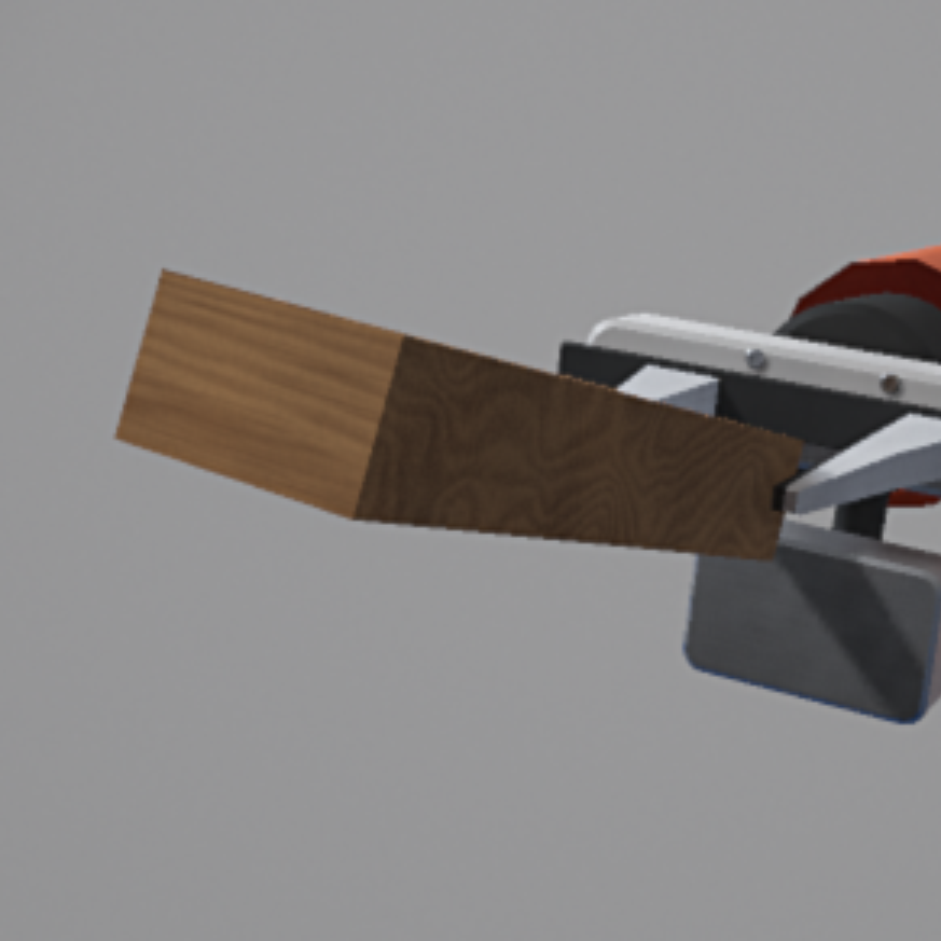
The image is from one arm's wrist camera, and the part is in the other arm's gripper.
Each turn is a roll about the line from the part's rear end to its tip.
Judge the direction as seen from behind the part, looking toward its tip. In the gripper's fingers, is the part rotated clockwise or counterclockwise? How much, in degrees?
counterclockwise, 4 degrees
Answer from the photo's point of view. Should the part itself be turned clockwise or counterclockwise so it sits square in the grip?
counterclockwise
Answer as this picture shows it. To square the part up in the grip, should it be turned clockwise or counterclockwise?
counterclockwise
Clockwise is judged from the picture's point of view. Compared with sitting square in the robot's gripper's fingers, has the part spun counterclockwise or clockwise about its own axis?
clockwise
